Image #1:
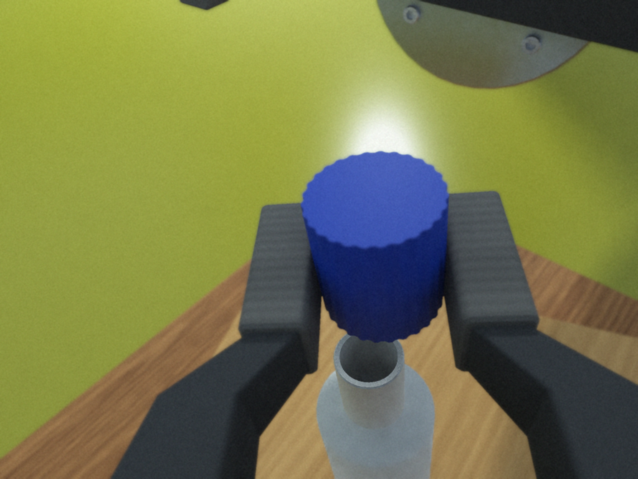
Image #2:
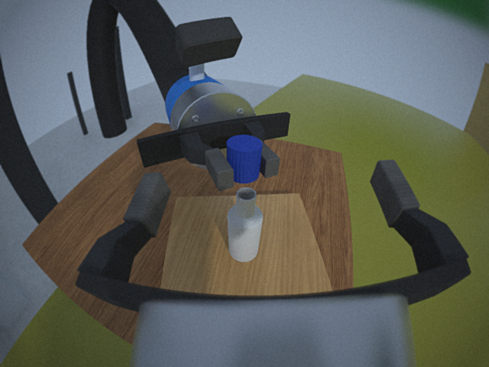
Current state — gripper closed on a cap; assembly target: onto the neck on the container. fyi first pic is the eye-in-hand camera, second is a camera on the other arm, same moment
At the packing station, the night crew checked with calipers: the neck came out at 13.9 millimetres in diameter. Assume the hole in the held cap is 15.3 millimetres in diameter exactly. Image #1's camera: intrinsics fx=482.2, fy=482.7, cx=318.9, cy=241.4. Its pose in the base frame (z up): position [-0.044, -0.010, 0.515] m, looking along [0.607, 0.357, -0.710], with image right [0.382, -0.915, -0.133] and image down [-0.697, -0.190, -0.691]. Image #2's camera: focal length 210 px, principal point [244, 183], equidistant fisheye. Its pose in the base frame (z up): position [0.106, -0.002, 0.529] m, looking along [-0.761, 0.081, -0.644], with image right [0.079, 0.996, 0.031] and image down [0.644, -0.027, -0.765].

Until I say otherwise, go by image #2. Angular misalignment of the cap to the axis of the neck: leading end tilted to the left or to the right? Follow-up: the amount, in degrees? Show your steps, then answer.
Leading end at [242, 173]
20 mm back along its center line: [244, 144]
If it were straight, that would be at [243, 144]
The difference has a component of 0.6 px to the right
At about 1.8 px/mm, that's 0.6 / 1.8 = 0.3 mm
Its back end leans asin(0.3 / 20) = 1° that way, so its leading end points to the left
Answer: left, 1°

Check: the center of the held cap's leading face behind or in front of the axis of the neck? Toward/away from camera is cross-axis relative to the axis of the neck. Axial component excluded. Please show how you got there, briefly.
Image #2: leading end at [242, 173], neck at [246, 193]
Image #1: leading end at [382, 291], neck at [368, 355]
Let g be the gap along the axis, d the offset away from image #2's camera, and s the offset to the right in image #2
s ≈ -2.8 mm
In image #2 it looks 12.3 mm out along the axis: 0.73 g + 0.68 d + 0.01 s = 12.3
In image #1 it looks 10.2 mm out along the axis: 0.51 g - 0.74 d + 0.44 s = 10.2
Solving: g = 19.0 mm, d = -2.3 mm
Answer: in front

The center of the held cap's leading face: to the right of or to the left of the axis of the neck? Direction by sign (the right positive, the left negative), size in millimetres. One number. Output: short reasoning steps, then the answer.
Leading end at [242, 173], neck at [246, 193]
Gap along the axis ≈ 18.9 mm
Pushed straight on, it lands at [242, 195]
Its miss has a component of 4.1 px to the left
Scale that way ≈ 1.48 px/mm
Offset = 4.1 / 1.48 = 2.8 mm
Answer: -2.8

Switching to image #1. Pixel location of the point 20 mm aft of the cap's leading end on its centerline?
[373, 201]

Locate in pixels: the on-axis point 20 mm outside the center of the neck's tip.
[361, 292]

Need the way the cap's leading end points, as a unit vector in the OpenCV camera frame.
[0.15, 0.69, 0.71]

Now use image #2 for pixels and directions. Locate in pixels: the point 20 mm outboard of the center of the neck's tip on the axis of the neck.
[247, 169]

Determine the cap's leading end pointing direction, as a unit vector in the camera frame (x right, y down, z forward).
[-0.05, 0.77, 0.64]

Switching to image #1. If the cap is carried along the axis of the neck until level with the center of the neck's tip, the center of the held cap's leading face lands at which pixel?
[386, 351]

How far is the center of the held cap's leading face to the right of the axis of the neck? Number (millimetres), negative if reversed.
3.5

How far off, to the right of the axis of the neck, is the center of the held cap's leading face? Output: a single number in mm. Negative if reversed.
3.5
